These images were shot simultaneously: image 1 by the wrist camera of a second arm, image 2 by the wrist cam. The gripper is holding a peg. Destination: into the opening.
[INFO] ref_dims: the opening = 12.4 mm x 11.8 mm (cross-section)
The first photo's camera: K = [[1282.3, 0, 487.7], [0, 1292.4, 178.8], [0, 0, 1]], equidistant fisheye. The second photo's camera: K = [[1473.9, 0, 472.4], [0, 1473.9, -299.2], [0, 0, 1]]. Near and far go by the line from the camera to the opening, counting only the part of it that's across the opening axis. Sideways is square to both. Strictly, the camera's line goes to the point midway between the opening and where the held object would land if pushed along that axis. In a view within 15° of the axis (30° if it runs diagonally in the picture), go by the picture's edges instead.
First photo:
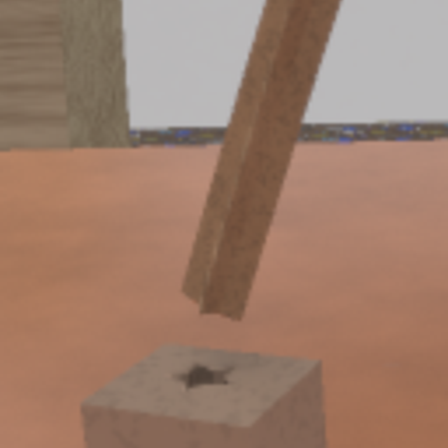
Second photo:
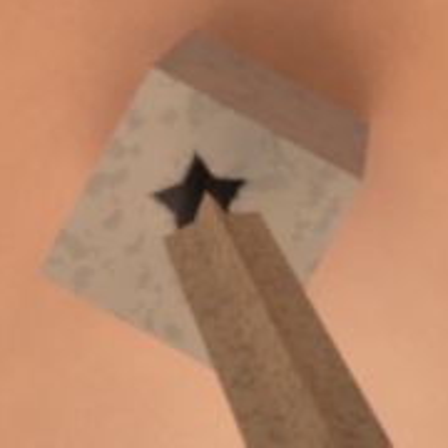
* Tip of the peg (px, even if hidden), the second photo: (212,237)
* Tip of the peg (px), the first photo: (215,305)
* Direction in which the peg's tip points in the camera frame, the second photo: [-0.36, -0.07, 0.93]
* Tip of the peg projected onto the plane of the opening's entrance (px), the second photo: (225,211)
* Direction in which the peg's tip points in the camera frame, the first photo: [-0.33, 0.89, 0.30]
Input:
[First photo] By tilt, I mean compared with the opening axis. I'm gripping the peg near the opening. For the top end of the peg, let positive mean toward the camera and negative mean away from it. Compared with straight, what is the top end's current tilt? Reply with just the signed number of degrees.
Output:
10.0
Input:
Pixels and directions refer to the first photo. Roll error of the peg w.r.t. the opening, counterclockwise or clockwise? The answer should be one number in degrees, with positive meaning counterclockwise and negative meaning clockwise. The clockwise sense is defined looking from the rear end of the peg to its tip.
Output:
1.4
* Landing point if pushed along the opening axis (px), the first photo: (221,376)
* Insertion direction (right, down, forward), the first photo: [0.02, 0.97, 0.23]
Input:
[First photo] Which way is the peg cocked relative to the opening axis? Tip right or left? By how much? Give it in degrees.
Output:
Left, 18.6°
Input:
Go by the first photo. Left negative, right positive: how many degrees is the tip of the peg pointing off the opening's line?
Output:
-18.6°
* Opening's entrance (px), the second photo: (200,203)
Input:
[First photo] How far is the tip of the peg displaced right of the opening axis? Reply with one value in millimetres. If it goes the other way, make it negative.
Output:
3
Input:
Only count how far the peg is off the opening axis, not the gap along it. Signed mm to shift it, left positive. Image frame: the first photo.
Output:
3 mm
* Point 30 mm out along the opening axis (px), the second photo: (162,271)
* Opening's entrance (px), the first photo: (202,375)
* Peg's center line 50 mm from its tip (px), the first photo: (299,24)
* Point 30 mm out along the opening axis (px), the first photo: (188,204)
